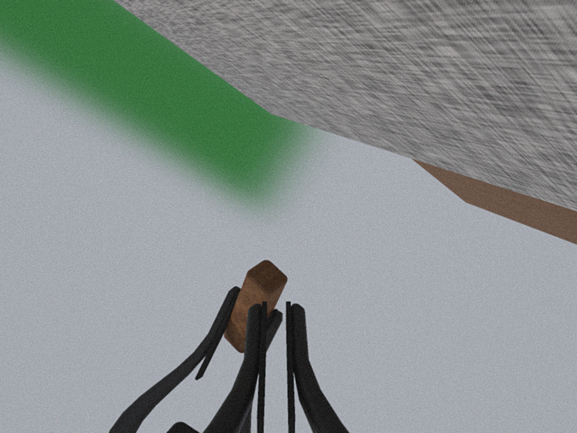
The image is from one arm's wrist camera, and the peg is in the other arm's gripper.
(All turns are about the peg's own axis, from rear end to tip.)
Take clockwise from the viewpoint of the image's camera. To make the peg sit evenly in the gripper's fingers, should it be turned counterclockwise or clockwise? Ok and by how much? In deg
counterclockwise, 12°
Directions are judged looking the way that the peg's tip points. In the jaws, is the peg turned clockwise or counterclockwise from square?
counterclockwise
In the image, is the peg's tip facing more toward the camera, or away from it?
toward
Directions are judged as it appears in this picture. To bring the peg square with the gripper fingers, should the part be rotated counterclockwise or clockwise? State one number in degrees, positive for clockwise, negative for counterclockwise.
-12
